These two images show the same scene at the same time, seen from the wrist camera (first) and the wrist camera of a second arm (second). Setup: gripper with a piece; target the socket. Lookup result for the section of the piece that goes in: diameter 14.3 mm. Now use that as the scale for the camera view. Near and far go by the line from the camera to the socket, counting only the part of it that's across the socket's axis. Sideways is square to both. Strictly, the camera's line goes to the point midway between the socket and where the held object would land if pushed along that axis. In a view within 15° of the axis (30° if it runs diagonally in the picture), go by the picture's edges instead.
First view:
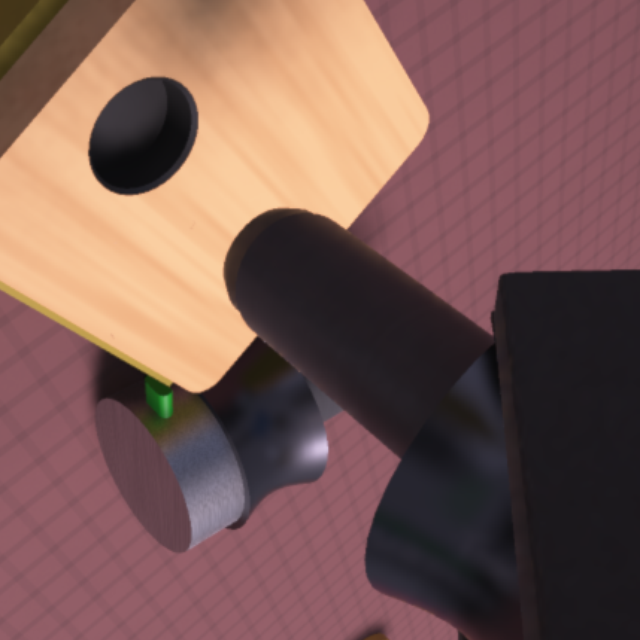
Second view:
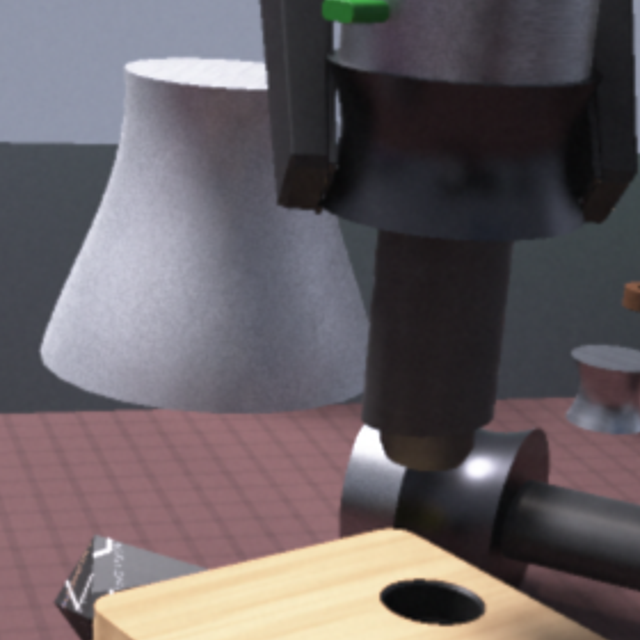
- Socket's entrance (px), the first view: [145, 137]
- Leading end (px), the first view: [263, 252]
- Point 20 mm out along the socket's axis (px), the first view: [240, 212]
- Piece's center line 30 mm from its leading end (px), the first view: [448, 399]
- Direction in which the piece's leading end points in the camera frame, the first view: [-0.66, -0.54, 0.52]
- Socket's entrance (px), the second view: [432, 601]
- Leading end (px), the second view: [424, 456]
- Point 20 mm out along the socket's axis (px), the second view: [446, 481]
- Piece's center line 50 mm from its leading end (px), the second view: [457, 121]
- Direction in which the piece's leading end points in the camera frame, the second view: [-0.06, 0.94, 0.34]
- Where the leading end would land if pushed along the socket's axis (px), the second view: [408, 601]
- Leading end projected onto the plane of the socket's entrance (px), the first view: [150, 161]

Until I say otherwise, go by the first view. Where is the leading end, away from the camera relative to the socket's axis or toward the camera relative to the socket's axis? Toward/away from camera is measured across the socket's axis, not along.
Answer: Away

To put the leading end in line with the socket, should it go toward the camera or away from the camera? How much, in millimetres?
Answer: Toward, 3.1 mm

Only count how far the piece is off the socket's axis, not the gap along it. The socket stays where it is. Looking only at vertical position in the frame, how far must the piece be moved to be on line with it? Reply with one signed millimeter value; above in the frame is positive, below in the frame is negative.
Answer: +2.0 mm

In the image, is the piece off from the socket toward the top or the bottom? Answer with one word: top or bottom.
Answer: bottom

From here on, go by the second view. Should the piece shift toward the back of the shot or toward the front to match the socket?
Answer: Toward the back

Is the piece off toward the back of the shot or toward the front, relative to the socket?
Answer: Toward the front
